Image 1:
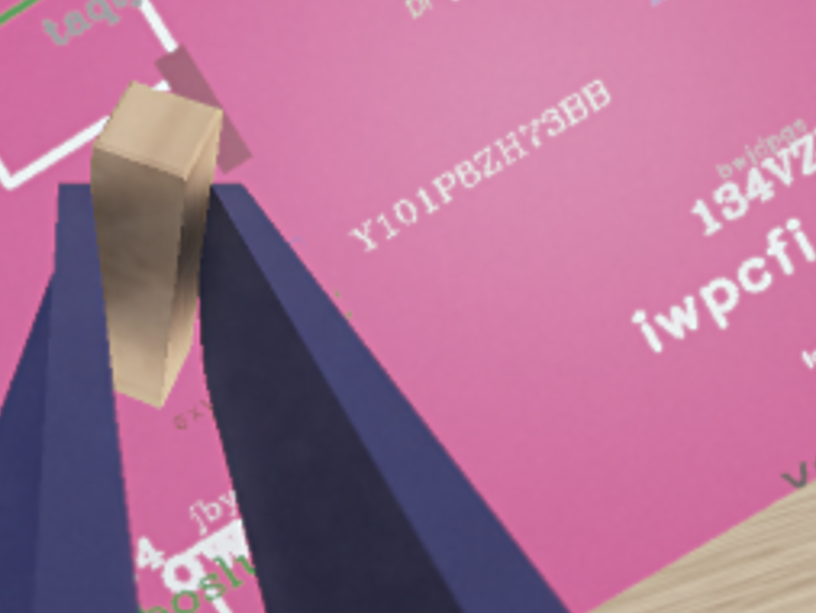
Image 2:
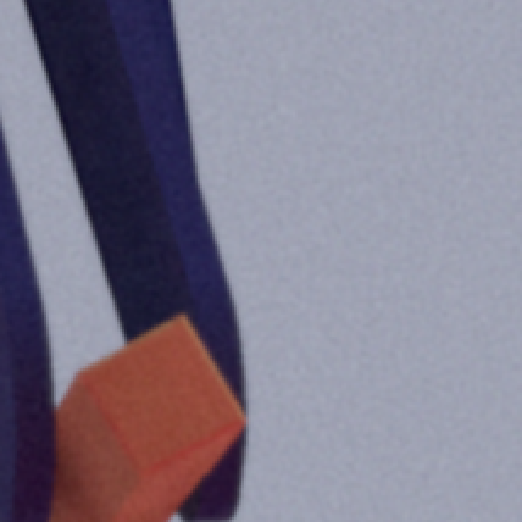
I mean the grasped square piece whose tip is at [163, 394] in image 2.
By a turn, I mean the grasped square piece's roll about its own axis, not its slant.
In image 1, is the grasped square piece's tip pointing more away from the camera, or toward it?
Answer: away

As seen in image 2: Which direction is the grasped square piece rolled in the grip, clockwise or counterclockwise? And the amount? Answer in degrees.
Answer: 25.2° counterclockwise

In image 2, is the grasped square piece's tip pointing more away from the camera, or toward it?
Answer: toward
